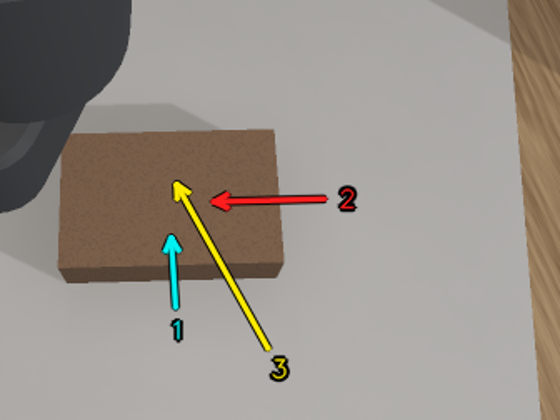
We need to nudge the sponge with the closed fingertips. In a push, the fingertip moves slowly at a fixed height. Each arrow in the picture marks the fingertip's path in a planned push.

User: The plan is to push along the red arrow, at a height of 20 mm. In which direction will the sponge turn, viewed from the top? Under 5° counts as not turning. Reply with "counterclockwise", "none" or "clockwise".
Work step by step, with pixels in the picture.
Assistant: The push goes from [324, 198] to [214, 201].
In the picture, it goes mostly left.
The center of mass is at [170, 206]. Projected to the push's height, it's at [169, 202].
The push's line passes through the center of mass.
Pushing left, through the center of mass, slides it with almost no turn.
Answer: none
